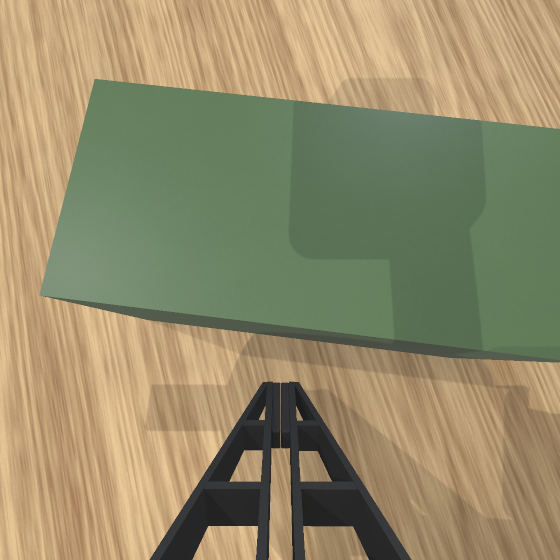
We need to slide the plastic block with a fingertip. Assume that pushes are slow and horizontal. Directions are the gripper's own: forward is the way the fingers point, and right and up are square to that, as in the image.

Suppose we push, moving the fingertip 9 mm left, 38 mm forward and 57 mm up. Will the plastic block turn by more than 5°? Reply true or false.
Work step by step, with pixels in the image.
The push goes from (280, 390) to (255, 183).
In the image, it goes mostly up.
The center of mass is at (311, 249). Projected to the push's height, it's at (307, 260).
The push's line passes left of the center of mass.
Pushing up, left of the center of mass, turns it clockwise.
Answer: true
